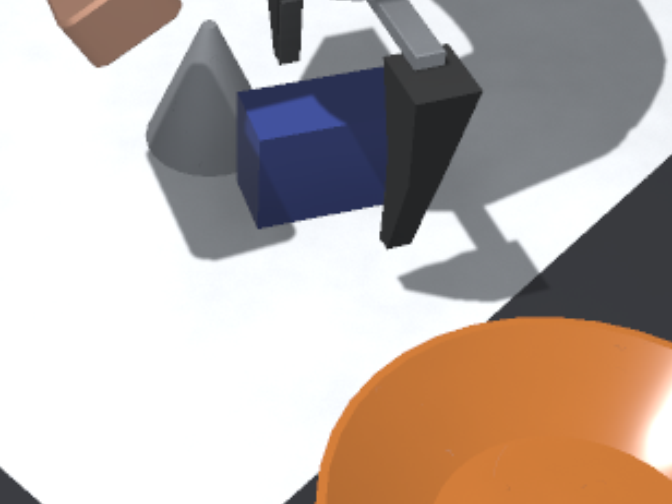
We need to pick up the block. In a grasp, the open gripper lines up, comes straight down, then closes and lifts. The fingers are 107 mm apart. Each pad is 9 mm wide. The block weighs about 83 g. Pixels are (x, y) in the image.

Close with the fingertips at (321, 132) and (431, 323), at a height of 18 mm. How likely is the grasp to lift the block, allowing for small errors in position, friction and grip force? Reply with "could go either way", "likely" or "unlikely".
could go either way
